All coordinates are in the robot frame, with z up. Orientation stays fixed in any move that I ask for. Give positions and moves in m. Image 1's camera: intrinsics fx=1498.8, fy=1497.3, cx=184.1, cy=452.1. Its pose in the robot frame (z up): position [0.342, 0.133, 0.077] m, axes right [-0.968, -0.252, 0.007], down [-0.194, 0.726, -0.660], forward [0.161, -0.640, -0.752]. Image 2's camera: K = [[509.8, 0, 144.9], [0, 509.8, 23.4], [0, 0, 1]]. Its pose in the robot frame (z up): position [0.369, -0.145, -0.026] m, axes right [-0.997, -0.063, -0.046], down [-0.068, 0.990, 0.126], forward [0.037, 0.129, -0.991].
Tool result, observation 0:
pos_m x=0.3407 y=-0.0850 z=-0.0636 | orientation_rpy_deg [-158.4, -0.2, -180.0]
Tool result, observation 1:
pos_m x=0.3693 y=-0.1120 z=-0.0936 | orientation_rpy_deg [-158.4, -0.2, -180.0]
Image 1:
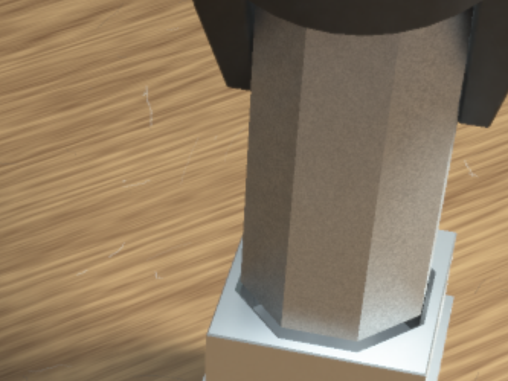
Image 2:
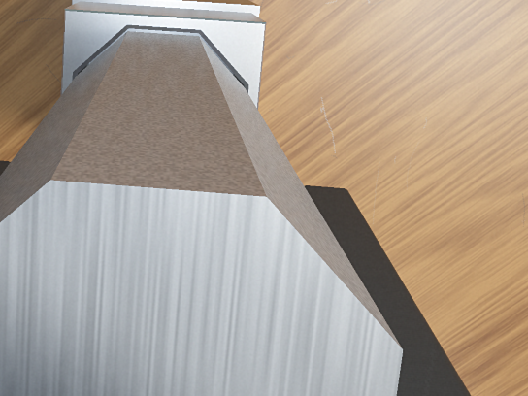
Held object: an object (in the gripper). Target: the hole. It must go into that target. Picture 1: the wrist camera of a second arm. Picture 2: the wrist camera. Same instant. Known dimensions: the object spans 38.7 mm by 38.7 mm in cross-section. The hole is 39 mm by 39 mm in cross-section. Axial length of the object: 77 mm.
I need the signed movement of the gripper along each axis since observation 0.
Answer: x=0.0286 y=-0.0270 z=-0.0300
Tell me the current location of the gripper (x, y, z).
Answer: x=0.3693 y=-0.1120 z=-0.0936
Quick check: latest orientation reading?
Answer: [-158.4, -0.2, -180.0]
